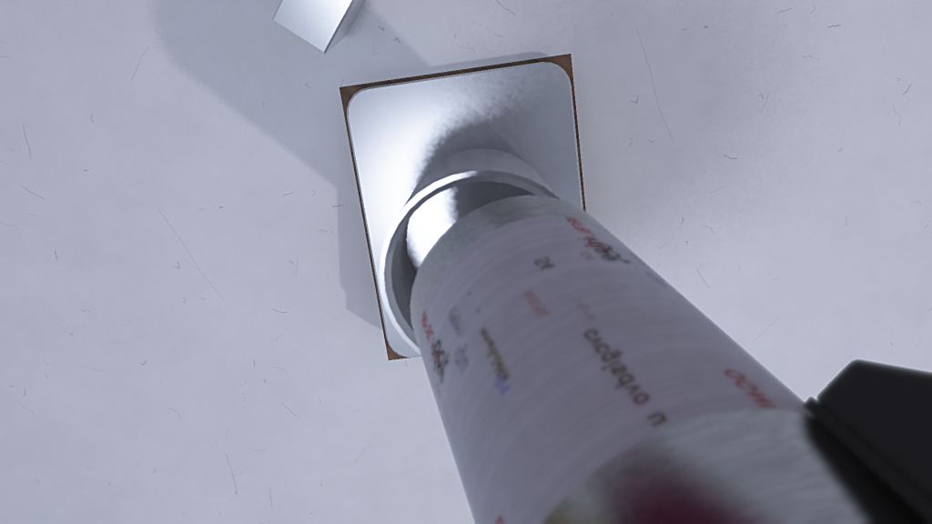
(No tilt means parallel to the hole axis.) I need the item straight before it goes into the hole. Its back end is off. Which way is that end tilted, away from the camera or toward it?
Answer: Away from the camera.
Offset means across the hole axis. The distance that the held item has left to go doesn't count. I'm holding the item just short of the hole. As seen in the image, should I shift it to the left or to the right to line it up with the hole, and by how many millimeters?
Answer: To the left, 7.5 mm
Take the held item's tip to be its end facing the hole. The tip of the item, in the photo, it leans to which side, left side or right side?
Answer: left
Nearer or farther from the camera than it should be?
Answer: nearer
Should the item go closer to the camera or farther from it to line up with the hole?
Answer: Farther
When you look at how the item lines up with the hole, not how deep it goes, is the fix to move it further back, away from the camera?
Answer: Yes
